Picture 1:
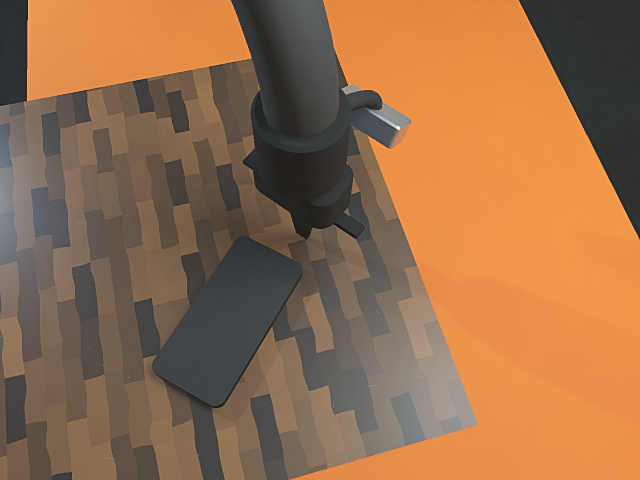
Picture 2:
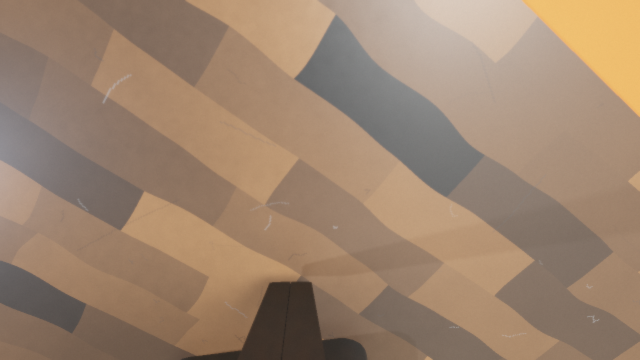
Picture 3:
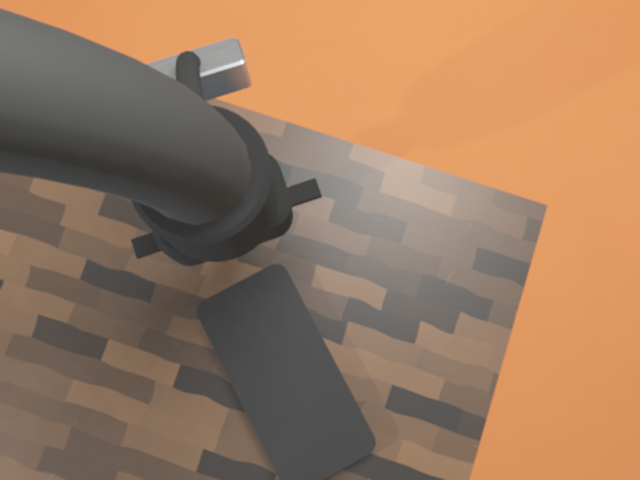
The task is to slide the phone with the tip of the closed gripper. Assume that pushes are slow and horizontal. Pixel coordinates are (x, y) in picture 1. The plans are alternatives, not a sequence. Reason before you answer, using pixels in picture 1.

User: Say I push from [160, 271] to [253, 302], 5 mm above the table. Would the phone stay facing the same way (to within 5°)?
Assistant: Center of mass: [230, 317]
Looking along the push, its line passes 20 mm left of the center of mass.
Pushing on the left turns it clockwise.
Answer: No

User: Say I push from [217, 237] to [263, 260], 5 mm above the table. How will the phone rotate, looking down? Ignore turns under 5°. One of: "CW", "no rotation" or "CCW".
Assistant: Center of mass: [230, 317]
Looking along the push, its line passes 64 mm left of the center of mass.
Pushing on the left turns it clockwise.
Answer: CW

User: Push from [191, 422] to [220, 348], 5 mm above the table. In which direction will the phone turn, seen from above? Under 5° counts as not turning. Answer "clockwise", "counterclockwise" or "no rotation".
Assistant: Center of mass: [230, 317]
Looking along the push, its line passes 2 mm right of the center of mass.
That leaves almost no lever to turn it.
Answer: no rotation

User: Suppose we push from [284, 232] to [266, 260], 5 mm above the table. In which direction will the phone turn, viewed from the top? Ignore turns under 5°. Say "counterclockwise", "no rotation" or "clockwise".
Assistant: Center of mass: [230, 317]
The line of the push goes through the center of mass.
That leaves almost no lever to turn it.
Answer: no rotation

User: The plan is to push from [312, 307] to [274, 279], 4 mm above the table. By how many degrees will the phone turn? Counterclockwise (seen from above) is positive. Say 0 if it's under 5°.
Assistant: Center of mass: [230, 317]
Looking along the push, its line passes 54 mm right of the center of mass.
Pushing on the right turns it counterclockwise.
Answer: 16
